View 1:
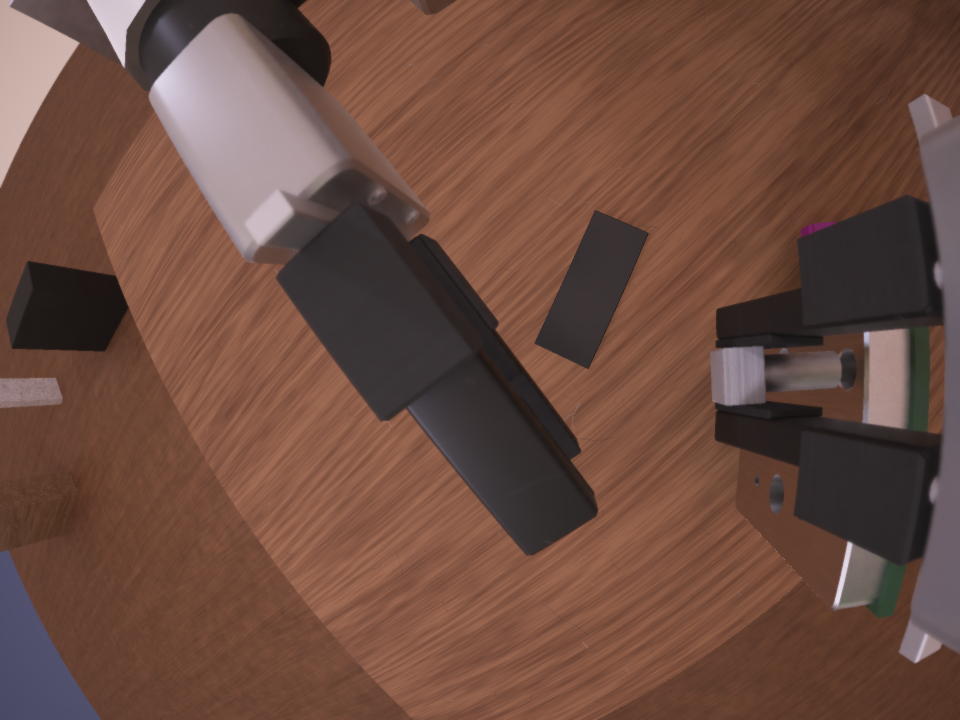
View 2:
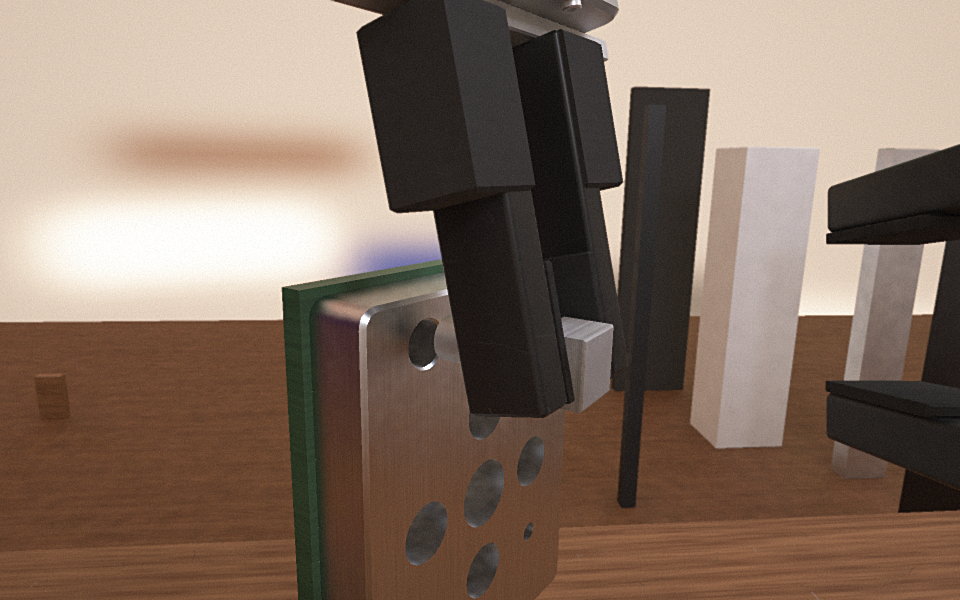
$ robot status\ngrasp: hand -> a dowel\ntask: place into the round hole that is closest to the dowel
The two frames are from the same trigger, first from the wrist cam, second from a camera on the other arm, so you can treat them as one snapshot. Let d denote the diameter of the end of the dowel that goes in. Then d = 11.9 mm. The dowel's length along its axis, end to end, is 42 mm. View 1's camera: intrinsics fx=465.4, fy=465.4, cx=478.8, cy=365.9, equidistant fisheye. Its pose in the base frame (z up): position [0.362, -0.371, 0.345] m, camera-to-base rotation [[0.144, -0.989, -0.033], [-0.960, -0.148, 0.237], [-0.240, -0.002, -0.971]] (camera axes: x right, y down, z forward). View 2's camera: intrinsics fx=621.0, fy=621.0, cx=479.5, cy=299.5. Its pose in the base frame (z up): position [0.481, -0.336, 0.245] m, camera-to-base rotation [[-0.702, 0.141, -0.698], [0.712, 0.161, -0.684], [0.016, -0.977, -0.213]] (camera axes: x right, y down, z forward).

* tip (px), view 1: (833, 369)
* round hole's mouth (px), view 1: (846, 369)
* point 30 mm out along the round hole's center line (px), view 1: (770, 369)
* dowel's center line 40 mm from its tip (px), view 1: (724, 376)
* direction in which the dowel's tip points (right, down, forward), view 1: [0.97, -0.05, -0.24]
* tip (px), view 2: (447, 337)
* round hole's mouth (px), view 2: (426, 344)
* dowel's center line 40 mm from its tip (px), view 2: (588, 365)
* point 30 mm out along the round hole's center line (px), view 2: (519, 366)
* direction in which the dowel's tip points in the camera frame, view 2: [-0.84, -0.13, 0.53]
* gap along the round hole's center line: 7.4 mm
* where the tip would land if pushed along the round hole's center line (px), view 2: (426, 332)
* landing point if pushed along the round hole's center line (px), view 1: (850, 369)
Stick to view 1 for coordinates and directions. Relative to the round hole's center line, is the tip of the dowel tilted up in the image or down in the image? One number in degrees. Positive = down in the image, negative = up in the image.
-3
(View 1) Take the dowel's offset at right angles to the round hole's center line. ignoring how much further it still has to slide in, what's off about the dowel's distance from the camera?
it's too close
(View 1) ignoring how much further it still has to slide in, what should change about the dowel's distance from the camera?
make it farther
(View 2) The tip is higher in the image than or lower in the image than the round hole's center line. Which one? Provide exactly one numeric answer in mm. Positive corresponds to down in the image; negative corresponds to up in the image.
-3.0
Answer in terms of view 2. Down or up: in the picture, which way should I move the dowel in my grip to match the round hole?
down
